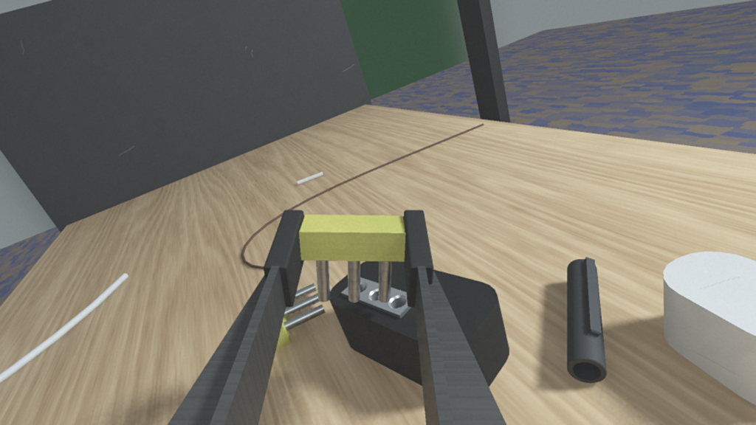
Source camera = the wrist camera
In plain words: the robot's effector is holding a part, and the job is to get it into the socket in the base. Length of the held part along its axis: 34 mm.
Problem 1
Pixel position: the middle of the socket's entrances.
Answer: [377, 294]
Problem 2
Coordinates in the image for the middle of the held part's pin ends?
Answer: [354, 298]
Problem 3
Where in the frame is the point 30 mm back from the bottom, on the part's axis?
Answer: [353, 232]
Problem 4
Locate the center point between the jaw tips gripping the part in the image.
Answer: [354, 228]
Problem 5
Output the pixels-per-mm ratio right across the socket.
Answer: 2.3
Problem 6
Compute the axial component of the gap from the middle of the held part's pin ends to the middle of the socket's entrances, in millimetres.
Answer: 9 mm
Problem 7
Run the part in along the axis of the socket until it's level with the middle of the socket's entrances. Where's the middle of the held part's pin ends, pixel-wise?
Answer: [361, 315]
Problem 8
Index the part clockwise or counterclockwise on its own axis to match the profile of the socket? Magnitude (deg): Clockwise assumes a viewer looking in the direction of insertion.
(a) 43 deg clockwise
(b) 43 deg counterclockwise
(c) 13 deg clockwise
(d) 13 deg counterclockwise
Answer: a
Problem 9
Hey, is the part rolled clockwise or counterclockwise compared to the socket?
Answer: counterclockwise
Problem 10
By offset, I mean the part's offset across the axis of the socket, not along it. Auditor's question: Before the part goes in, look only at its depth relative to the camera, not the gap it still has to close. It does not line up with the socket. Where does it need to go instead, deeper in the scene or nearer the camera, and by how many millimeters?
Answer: Deeper in the scene, 9 mm
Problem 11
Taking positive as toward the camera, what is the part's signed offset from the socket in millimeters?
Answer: +9 mm
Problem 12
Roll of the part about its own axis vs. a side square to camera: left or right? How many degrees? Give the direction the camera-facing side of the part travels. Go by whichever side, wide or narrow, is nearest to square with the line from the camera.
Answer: left, 3 deg
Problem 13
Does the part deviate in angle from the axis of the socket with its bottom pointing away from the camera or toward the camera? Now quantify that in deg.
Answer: away, 5 deg
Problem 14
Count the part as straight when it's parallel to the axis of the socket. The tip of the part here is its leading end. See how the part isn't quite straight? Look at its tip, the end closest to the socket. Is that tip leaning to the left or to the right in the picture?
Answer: Left
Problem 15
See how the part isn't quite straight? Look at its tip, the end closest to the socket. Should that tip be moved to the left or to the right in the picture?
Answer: Right
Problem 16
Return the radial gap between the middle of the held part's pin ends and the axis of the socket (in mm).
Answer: 13 mm
